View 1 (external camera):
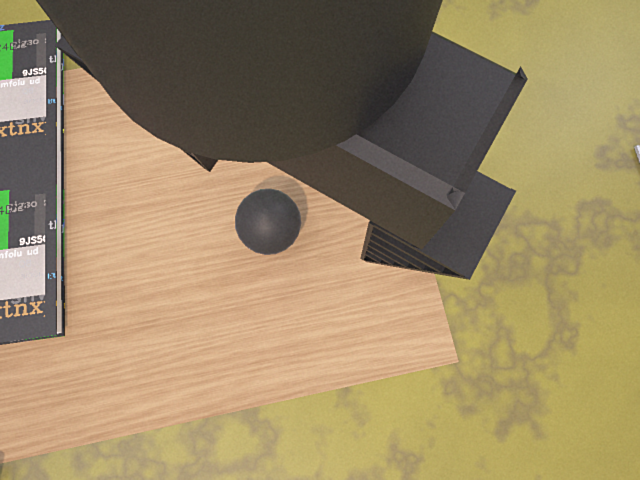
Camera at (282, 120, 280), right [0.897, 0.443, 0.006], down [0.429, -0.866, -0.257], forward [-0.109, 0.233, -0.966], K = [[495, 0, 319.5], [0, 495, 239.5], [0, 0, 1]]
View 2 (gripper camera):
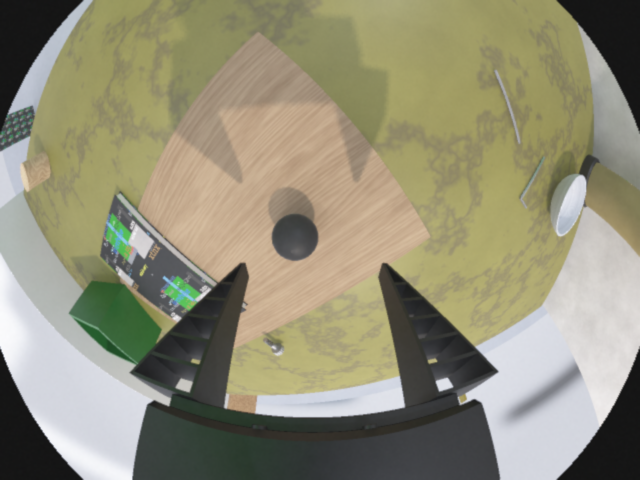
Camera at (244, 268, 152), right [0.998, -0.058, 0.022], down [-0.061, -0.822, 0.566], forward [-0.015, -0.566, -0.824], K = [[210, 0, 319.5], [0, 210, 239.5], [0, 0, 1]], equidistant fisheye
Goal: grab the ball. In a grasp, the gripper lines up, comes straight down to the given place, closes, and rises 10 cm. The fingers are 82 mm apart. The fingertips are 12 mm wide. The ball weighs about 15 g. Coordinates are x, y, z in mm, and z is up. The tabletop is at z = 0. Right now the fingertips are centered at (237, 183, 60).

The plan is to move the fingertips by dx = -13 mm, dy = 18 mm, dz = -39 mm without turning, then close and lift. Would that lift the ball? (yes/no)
no

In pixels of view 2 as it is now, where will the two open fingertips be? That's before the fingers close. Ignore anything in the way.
(239, 216) and (351, 216)
